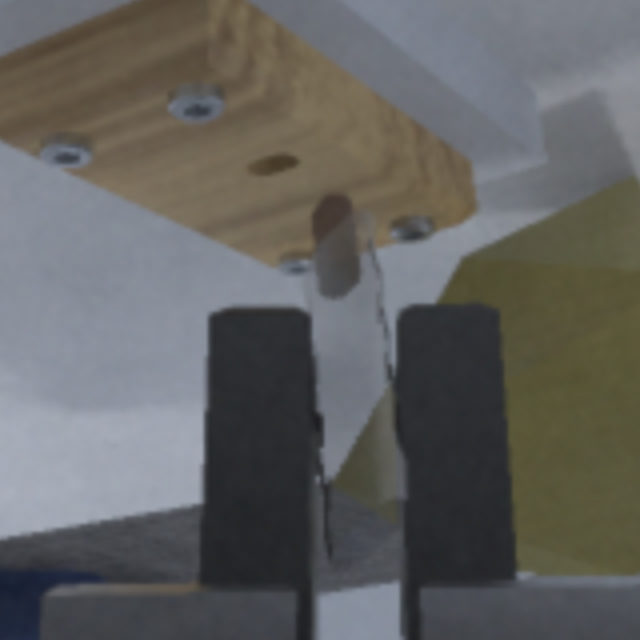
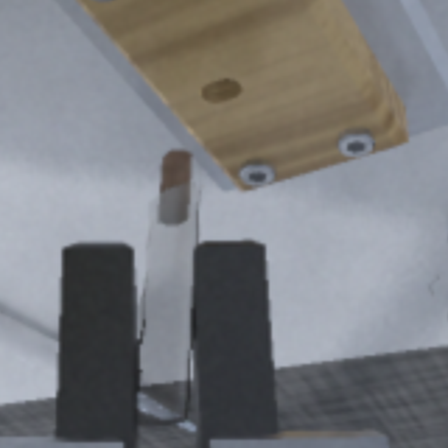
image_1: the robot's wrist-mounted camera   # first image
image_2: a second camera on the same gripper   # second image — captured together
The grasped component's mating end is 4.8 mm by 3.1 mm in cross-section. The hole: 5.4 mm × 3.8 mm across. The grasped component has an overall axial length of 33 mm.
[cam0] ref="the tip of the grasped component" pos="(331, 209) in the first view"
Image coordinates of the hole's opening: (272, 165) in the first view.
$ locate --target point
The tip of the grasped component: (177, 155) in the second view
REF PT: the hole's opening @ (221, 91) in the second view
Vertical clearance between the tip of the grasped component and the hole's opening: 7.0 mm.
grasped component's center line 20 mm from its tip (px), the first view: (352, 392)
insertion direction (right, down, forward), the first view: [-0.09, -0.93, 0.36]
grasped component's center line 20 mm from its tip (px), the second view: (167, 311)
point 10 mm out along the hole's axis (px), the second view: (219, 152)
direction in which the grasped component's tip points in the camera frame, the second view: [0.06, -0.95, 0.32]
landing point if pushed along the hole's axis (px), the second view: (180, 113)
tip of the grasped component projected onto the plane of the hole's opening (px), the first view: (325, 140)
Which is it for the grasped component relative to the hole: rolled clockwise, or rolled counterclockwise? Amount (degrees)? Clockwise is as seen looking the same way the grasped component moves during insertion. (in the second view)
33° counterclockwise
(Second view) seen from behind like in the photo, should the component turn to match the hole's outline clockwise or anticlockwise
clockwise
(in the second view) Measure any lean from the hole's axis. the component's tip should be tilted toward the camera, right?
no
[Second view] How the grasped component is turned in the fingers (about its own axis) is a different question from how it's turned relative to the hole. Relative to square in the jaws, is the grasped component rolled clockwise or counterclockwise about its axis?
clockwise
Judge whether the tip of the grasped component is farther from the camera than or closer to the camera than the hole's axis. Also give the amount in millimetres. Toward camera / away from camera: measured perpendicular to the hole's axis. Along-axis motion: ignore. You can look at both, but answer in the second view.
5 mm farther
